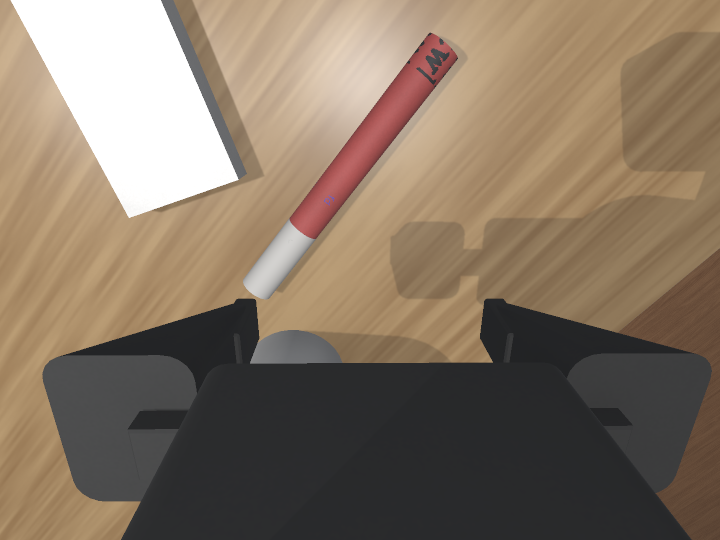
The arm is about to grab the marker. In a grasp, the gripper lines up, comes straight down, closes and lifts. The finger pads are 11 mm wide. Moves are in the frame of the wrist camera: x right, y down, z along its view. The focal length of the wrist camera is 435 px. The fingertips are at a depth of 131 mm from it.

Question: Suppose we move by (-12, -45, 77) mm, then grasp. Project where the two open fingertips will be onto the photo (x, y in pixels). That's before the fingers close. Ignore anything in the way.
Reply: (271, 205) and (411, 206)

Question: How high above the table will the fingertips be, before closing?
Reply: 6 mm

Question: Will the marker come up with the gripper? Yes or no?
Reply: Yes
